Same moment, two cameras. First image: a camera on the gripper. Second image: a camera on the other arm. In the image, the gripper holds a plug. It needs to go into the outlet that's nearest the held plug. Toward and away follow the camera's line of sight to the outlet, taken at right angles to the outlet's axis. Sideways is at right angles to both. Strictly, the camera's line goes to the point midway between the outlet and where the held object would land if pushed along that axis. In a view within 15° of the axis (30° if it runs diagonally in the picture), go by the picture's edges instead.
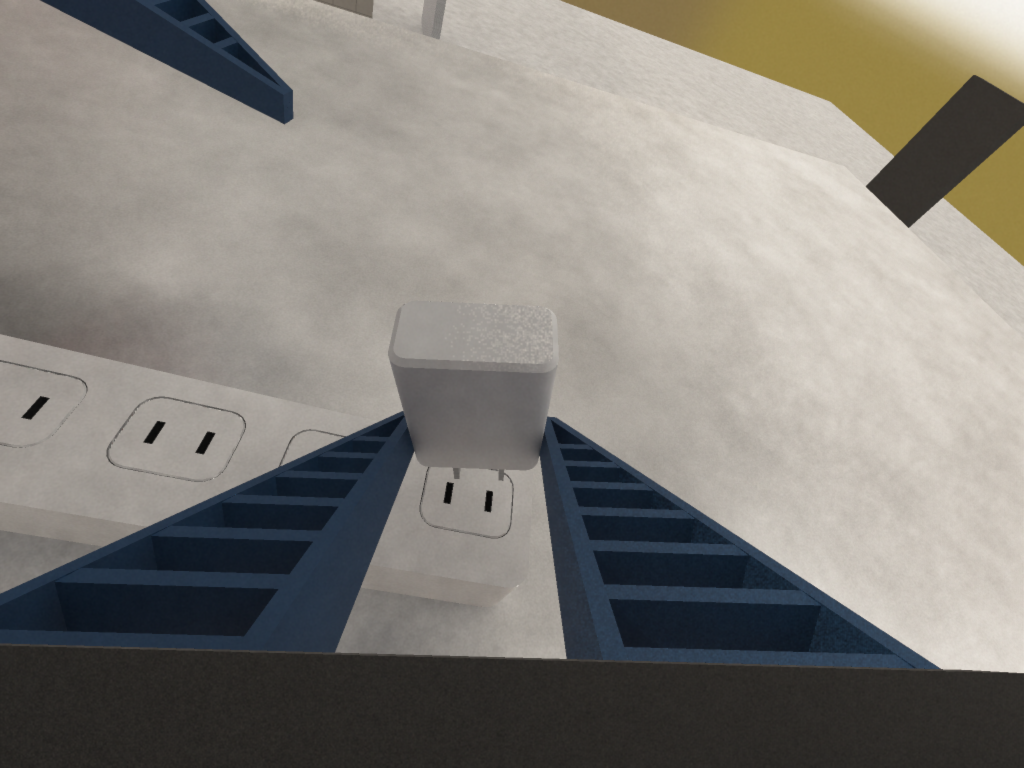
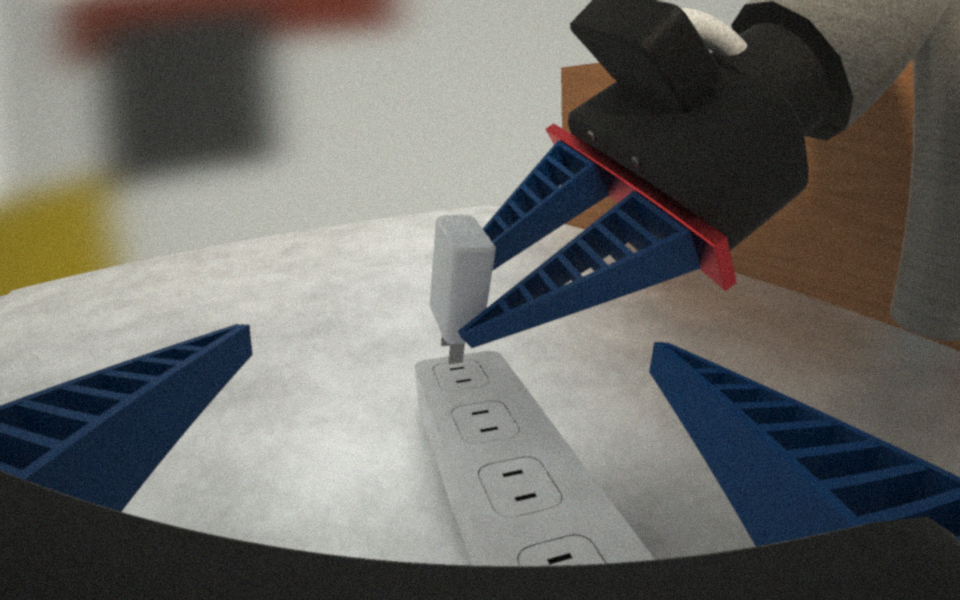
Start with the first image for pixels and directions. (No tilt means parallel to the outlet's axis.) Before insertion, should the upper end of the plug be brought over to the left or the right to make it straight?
right

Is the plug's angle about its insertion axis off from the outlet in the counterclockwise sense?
Yes.

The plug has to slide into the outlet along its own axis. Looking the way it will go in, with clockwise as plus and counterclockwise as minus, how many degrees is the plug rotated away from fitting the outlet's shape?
-4°

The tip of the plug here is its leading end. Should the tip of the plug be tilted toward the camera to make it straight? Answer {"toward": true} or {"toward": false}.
{"toward": true}

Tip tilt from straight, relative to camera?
10° away from the camera.

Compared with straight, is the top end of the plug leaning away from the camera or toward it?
Toward

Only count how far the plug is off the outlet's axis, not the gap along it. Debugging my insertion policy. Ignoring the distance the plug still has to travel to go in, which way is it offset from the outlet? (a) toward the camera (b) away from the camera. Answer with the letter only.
b
